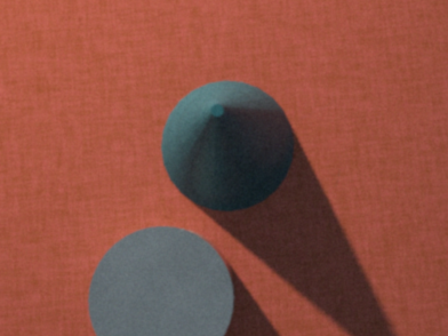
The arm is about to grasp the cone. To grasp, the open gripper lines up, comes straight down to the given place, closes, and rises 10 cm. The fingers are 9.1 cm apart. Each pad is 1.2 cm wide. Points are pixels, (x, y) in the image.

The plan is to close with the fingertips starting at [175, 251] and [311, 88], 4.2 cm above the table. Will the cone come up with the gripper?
No.
